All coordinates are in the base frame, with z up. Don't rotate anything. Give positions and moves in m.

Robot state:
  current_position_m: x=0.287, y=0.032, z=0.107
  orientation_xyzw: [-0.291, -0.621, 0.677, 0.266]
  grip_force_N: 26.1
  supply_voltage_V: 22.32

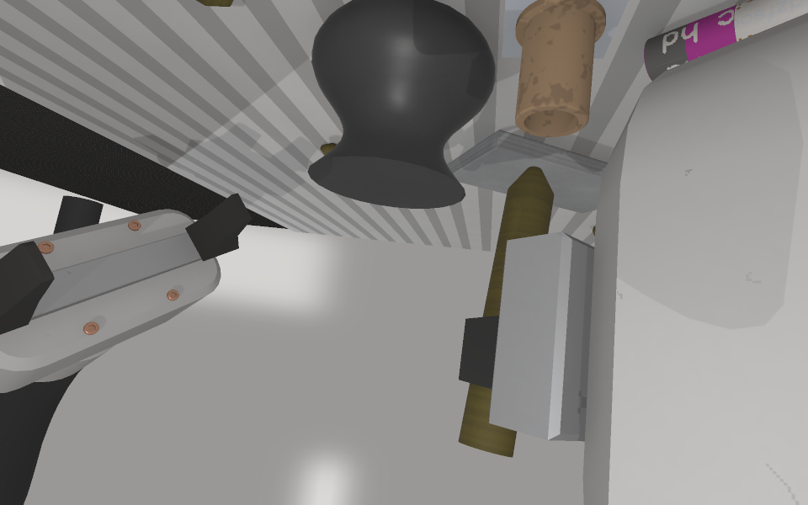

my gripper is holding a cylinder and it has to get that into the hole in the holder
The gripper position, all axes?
x=0.287, y=0.032, z=0.107

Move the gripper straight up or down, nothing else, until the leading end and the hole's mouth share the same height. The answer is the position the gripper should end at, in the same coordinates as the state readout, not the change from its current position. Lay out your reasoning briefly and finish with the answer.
Now at x=0.287, y=0.032, z=0.107
Move by x=0.000, y=0.000, z=-0.008
x: 0.287 + 0.000 = 0.287
y: 0.032 + 0.000 = 0.032
z: 0.107 - 0.008 = 0.099
Answer: x=0.287, y=0.032, z=0.099
